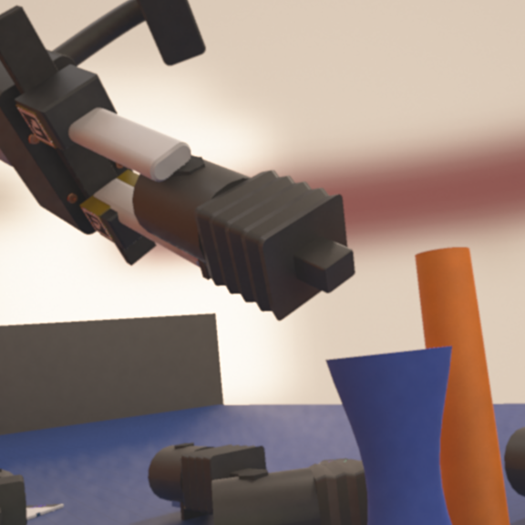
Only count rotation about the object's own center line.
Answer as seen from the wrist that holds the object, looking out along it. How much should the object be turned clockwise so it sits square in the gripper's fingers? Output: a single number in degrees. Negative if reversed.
12
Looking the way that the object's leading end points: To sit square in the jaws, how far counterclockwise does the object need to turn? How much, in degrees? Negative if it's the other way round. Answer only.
-12
